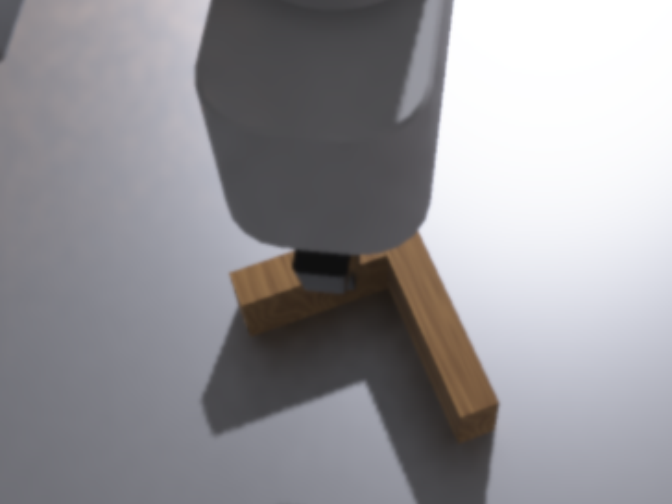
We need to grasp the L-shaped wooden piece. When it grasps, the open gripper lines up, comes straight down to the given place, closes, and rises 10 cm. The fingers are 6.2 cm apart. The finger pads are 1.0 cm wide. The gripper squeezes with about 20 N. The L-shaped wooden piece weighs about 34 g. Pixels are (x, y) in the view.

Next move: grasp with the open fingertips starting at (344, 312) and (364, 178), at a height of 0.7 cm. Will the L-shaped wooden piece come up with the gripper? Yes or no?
Yes
